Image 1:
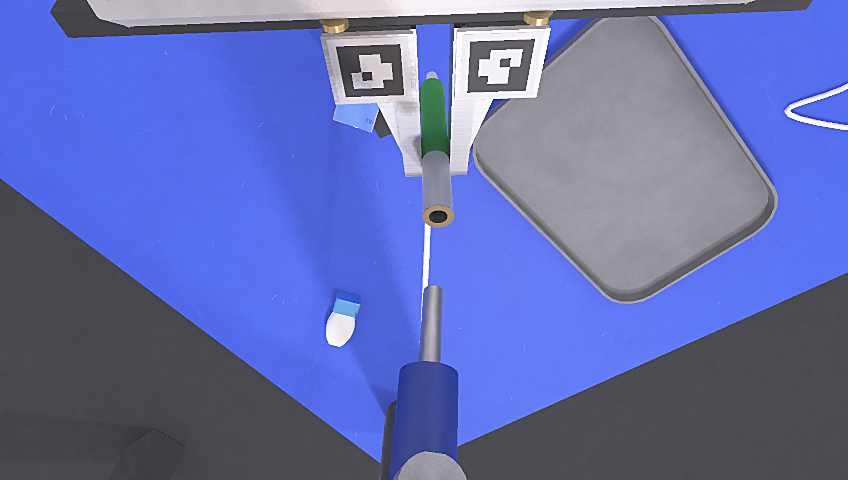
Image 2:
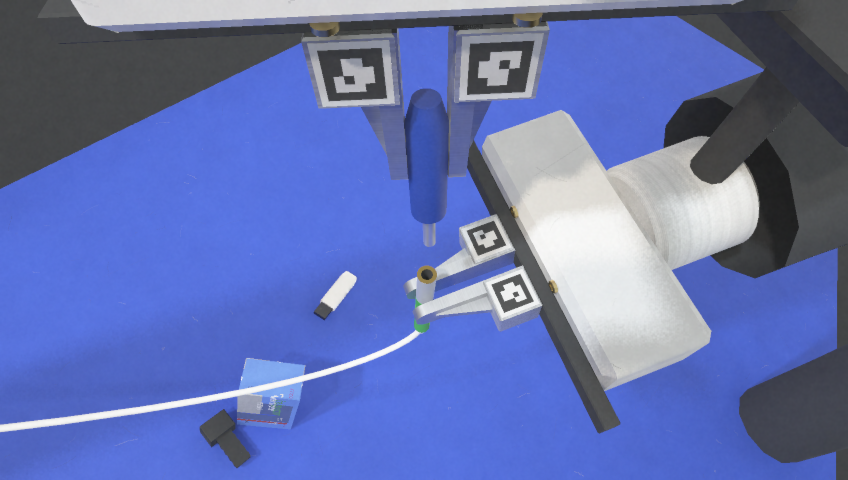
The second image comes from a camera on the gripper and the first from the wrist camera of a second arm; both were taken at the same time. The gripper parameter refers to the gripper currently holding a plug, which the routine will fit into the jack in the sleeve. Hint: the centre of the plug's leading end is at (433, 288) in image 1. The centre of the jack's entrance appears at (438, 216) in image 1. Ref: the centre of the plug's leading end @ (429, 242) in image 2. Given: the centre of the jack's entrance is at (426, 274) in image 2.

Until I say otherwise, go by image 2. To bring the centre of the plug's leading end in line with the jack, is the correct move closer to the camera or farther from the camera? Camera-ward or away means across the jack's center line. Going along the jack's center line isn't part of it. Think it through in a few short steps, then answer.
Image 2: leading end at (429, 242), jack at (426, 274)
Image 1: leading end at (433, 288), jack at (438, 216)
Let g be the gap along the axis, d the offset away from image 2's camera, and s the offset to the right in image 2
s ≈ -0.2 mm
In image 2 it looks 10.3 mm out along the axis: 0.44 g + 0.9 d = 10.3
In image 1 it looks 14.2 mm out along the axis: 0.73 g - 0.31 d - 0.61 s = 14.2
Solving: g = 20.0 mm, d = 1.7 mm
Final answer: Closer
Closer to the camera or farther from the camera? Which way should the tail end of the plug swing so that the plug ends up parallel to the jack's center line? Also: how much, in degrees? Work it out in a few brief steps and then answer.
If it were straight, the plug would be seen about 29° from end-on
It's seen about 33° from end-on
Its tail end leans 33 - 29 = 4° farther from the camera, so its leading end points closer to the camera
Final answer: 4 degrees closer
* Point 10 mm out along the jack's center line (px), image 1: (439, 250)
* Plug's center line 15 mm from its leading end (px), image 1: (429, 358)
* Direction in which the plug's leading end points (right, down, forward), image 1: [0.06, -0.78, 0.62]
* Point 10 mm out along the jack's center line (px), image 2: (428, 261)
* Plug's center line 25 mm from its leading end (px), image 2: (428, 194)
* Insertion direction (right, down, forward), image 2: [-0.04, 0.49, 0.87]
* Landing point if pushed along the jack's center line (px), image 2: (426, 270)
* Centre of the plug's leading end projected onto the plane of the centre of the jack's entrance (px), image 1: (431, 215)
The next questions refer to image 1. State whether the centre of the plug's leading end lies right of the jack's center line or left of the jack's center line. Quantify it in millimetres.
1.6 mm left
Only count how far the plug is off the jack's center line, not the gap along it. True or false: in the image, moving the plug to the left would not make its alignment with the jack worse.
False
